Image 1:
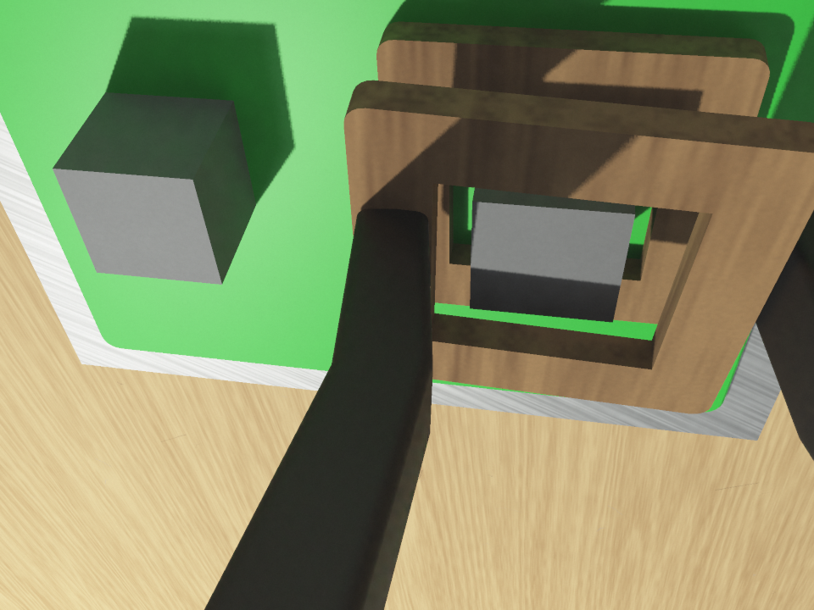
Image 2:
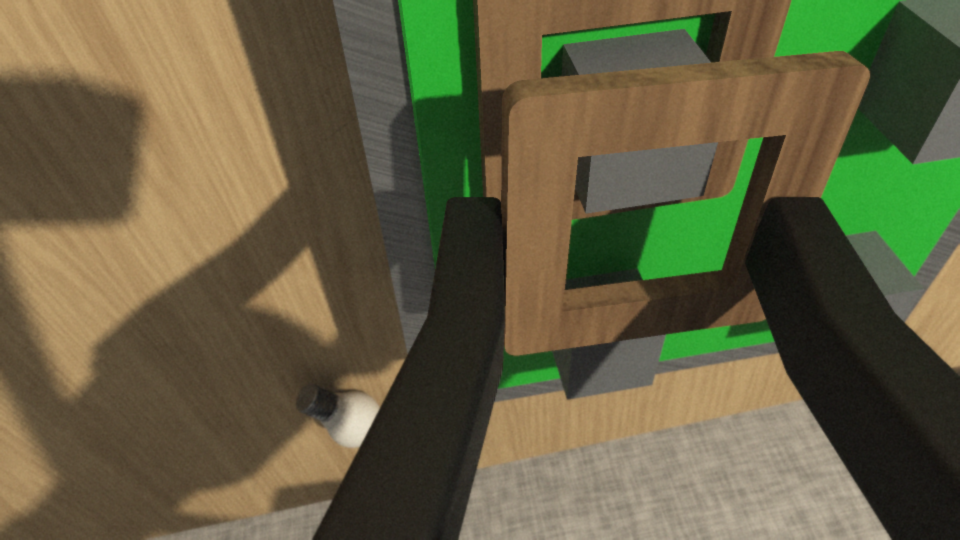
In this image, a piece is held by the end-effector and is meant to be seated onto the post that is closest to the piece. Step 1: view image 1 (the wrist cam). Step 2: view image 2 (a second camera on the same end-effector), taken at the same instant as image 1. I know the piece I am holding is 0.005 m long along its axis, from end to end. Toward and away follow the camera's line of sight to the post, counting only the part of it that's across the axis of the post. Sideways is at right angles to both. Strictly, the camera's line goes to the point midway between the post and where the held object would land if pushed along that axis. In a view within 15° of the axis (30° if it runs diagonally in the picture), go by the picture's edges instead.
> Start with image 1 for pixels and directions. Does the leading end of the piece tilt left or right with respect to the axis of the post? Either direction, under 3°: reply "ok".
ok
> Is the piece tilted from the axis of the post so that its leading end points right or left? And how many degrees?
0°
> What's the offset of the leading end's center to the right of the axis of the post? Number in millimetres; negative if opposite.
+1.2
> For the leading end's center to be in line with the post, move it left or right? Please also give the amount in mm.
Left, 1.2 mm
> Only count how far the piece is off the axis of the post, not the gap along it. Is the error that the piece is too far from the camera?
No
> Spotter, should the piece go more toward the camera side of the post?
No
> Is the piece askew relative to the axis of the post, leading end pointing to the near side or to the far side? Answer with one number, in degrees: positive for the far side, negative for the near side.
-5
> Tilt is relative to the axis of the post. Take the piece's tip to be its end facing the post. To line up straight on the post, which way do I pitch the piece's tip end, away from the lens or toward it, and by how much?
Away from the lens, 5°
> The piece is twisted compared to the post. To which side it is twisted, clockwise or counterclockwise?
Clockwise
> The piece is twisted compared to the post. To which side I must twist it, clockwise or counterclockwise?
Counterclockwise
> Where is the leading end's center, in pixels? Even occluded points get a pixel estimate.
(555,255)
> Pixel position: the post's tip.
(546,265)
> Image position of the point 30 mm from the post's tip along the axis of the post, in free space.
(532,431)
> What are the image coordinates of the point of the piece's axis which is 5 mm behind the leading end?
(553,283)
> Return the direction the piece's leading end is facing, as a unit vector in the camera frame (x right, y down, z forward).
[0.17, -0.78, 0.60]
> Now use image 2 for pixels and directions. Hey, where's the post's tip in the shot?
(654,155)
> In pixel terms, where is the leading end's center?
(653,211)
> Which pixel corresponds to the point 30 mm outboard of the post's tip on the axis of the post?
(727,284)
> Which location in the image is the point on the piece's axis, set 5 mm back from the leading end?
(664,229)
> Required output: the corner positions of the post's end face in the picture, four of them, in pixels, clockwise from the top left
(596,108), (732,89), (703,195), (585,213)
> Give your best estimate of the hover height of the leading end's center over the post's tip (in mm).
5.7 mm
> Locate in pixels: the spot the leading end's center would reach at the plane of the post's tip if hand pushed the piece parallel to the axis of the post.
(642,190)
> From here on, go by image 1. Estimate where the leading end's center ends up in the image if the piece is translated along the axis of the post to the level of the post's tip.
(557,227)
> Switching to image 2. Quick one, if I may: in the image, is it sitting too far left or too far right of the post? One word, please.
left
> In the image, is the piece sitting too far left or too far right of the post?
Left
